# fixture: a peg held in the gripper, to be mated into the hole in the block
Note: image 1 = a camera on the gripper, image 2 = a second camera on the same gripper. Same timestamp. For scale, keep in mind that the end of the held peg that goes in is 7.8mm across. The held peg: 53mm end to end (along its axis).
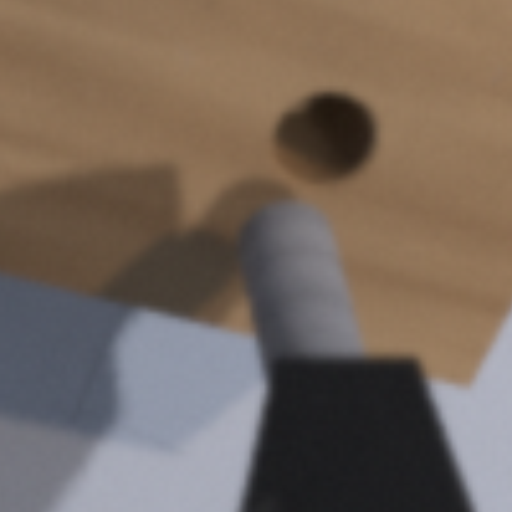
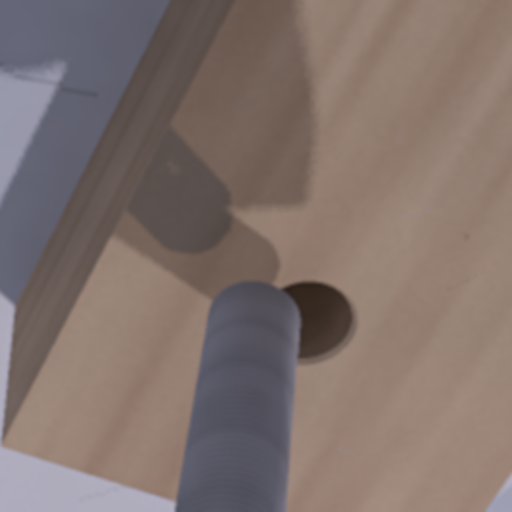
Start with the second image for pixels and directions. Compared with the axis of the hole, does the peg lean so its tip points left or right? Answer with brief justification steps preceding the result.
Tip at x=254, y=315
20 mm back along its center line: x=235, y=469
If it were straight, that would be at x=276, y=477
The difference has a component of 39.2 px left
At about 13.65 px/mm, that's 39.2 / 13.65 = 2.9 mm
Its back end leans asin(2.9 / 20) = 8° that way, so its tip points right
=> Right

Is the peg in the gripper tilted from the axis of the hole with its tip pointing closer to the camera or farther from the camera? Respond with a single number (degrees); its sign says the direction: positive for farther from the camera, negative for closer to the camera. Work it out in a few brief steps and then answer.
Tip at x=254, y=315
20 mm back along its center line: x=235, y=469
If it were straight, that would be at x=276, y=477
The difference has a component of 12.7 px closer to the camera
At about 10.52 px/mm, that's 12.7 / 10.52 = 1.2 mm
Its back end leans asin(1.2 / 20) = 3° that way, so its tip points farther from the camera
=> 3

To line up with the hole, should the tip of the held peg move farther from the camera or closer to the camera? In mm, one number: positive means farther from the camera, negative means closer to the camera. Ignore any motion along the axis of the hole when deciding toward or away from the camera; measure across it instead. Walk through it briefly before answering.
The second image: tip at x=254, y=315, hole at x=306, y=323
The first image: tip at x=282, y=232, hole at x=324, y=141
Let g be the gap along the axis, d the offset away from the second image's camera, and s the offset to the right in the second image
s ≈ -4.4 mm
In the second image it looks -1.5 mm out along the axis: 0.6 g + 0.8 d + 0.02 s = -1.5
In the first image it looks -6.1 mm across the axis (right is positive): 0.99 d + 0.16 s = -6.1
Solving: g = 4.9 mm, d = -5.5 mm
=> 5.5

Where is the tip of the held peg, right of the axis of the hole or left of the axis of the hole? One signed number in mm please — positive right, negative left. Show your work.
Tip at x=254, y=315, hole at x=306, y=323
Gap along the axis ≈ 5.0 mm
Pushed straight in, it lands at x=249, y=281
Its miss has a component of 49.0 px left
Scale that way ≈ 11.23 px/mm
Offset = 49.0 / 11.23 = 4.4 mm
=> -4.4

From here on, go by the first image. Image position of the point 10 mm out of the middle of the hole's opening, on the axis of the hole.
x=350, y=202

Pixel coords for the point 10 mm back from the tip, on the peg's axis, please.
x=302, y=315

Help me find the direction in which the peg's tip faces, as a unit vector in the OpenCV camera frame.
[-0.14, -0.57, 0.81]

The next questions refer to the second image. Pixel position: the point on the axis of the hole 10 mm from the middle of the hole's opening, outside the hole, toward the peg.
x=319, y=394

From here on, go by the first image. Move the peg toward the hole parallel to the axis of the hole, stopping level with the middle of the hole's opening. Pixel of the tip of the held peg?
x=271, y=202
